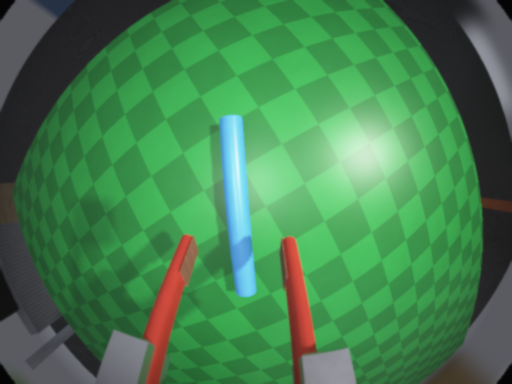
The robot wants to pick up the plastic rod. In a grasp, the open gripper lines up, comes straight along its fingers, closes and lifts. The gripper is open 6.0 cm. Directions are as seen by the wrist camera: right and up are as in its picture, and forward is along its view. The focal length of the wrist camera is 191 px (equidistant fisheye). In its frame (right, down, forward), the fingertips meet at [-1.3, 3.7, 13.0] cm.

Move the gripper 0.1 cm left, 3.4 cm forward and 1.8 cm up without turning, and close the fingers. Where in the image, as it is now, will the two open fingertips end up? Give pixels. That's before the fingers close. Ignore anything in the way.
[205, 213] and [274, 214]

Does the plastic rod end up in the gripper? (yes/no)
yes

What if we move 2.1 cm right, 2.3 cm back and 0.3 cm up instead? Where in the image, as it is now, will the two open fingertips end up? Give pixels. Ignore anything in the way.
[218, 251] and [319, 250]

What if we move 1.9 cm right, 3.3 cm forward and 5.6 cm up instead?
[228, 170] and [297, 170]

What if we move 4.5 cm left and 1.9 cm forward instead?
[156, 234] and [221, 238]
